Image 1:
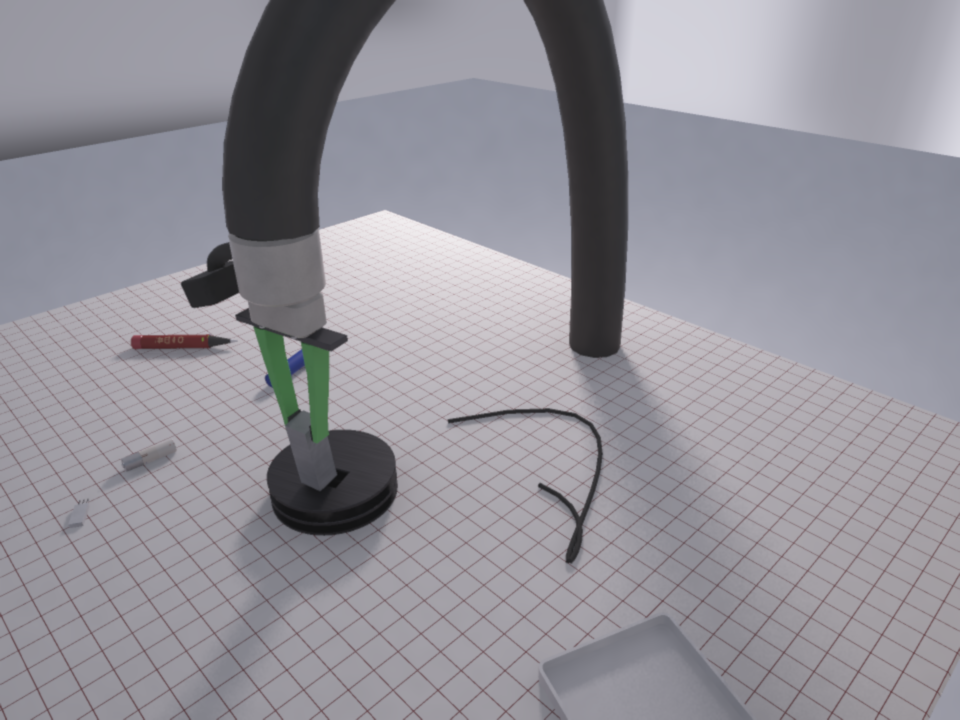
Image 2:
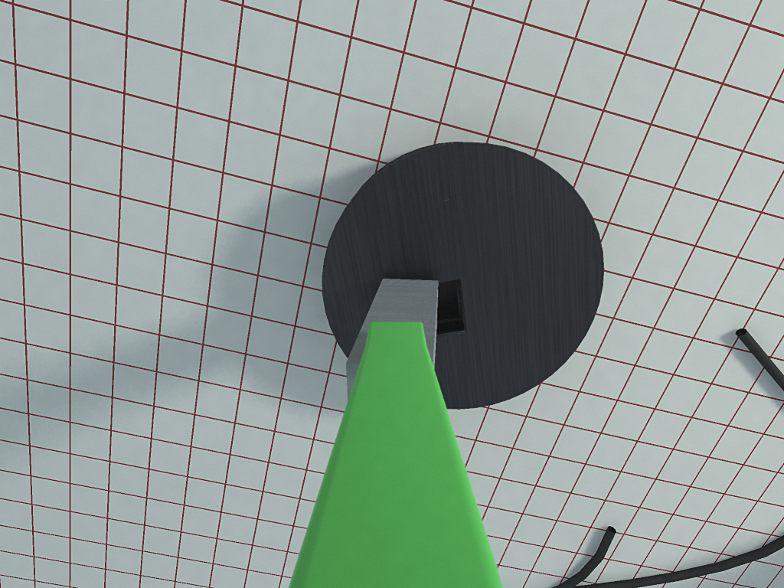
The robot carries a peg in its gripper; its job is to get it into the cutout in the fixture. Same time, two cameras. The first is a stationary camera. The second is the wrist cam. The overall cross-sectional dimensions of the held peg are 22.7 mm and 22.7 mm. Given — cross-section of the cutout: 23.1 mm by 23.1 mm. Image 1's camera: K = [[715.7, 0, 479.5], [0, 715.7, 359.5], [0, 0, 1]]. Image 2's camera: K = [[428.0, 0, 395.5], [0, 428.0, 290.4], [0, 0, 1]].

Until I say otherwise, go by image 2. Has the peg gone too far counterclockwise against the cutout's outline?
No
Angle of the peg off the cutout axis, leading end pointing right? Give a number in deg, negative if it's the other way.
7
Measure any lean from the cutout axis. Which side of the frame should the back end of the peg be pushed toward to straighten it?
Right
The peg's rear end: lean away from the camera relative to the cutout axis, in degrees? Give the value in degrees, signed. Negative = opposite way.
0
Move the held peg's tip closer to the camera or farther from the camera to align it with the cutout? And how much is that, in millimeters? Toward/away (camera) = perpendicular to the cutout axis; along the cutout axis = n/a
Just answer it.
farther, 6.0 mm
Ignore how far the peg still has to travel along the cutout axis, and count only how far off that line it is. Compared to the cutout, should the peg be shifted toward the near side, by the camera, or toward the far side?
Toward the far side, 6.0 mm.
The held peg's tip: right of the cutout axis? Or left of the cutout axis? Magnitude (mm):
left, 10.0 mm
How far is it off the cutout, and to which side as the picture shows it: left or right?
10.0 mm to the left
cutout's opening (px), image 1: [331, 476]
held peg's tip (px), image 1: [319, 478]
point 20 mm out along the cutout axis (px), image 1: [328, 459]
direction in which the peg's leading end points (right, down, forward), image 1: [0.05, 0.80, 0.60]
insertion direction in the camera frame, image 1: [0.01, 0.86, 0.51]
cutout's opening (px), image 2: [435, 311]
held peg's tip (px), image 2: [410, 305]
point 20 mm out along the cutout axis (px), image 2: [439, 330]
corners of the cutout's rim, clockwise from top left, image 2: [404, 290], [458, 281], [464, 331], [412, 339]
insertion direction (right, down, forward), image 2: [0.00, -0.34, 0.94]
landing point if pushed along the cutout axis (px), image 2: [409, 301]
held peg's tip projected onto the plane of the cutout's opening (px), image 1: [319, 481]
